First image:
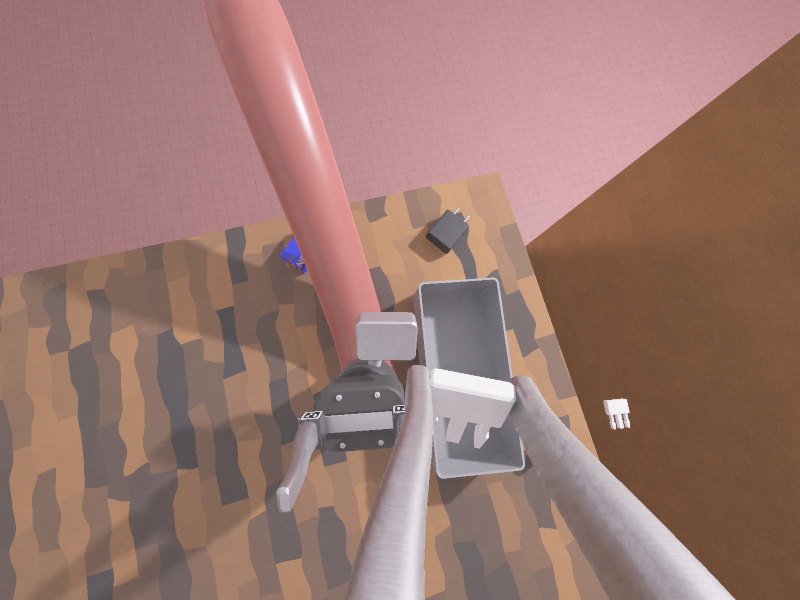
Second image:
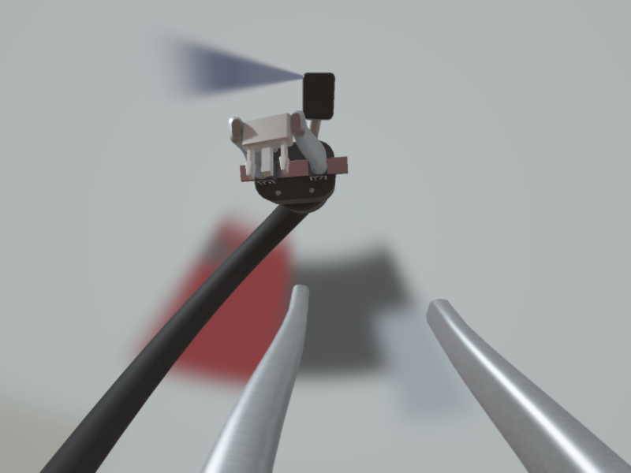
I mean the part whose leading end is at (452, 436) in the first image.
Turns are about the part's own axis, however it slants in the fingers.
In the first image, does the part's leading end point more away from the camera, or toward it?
Away
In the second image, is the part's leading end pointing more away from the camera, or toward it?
Toward
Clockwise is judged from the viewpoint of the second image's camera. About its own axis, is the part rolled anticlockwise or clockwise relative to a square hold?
Anticlockwise
